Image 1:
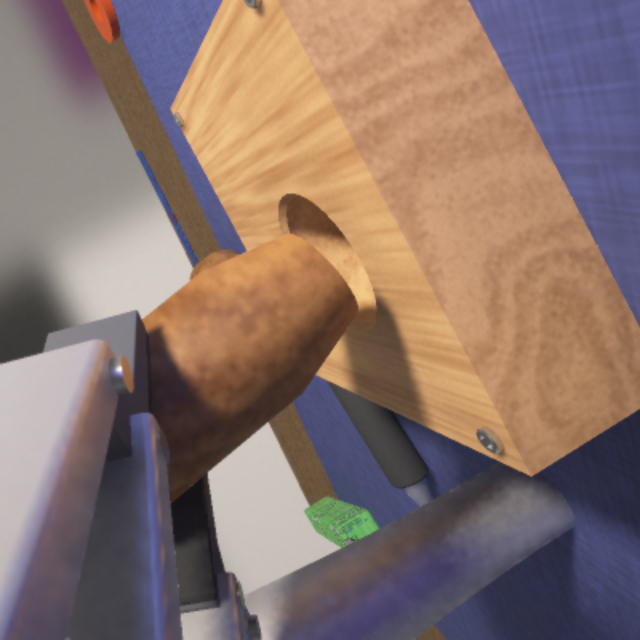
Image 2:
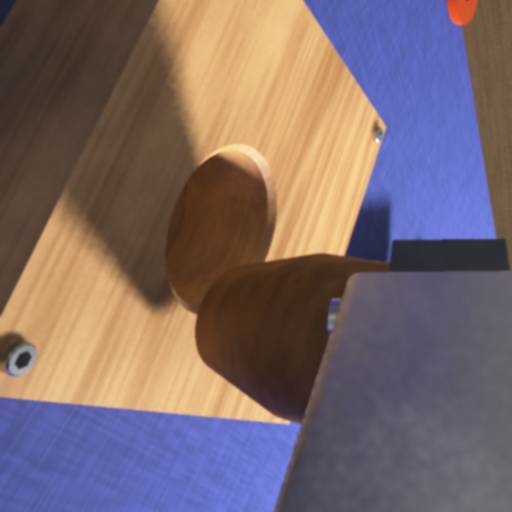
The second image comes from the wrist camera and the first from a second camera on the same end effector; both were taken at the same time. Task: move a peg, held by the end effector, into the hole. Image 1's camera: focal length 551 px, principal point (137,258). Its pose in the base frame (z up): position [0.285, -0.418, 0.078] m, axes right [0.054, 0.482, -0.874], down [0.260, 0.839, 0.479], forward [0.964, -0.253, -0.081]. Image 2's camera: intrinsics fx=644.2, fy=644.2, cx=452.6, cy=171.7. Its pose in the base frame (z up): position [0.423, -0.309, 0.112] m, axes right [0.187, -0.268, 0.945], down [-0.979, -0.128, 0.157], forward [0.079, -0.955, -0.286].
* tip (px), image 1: (318,274)
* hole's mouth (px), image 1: (322,262)
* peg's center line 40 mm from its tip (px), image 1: (166,399)
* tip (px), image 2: (236,318)
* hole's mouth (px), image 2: (228,229)
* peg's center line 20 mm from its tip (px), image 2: (316,335)
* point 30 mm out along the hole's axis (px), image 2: (355,257)
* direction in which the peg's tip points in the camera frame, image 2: [-0.90, -0.07, 0.43]
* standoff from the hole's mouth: 8.5 mm
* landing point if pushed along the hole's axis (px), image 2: (201,308)
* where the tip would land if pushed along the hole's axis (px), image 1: (353,254)

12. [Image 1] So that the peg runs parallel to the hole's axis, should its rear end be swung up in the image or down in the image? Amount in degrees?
up, 9°

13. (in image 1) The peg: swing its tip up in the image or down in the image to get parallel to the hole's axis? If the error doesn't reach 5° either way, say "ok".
down

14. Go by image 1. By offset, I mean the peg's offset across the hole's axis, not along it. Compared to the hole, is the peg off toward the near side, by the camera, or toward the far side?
Toward the near side, 16.9 mm.

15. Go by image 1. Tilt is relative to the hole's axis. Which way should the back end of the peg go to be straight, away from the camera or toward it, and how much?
Toward the camera, 3 degrees.

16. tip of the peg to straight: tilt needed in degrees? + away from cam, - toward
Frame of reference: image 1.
+3°
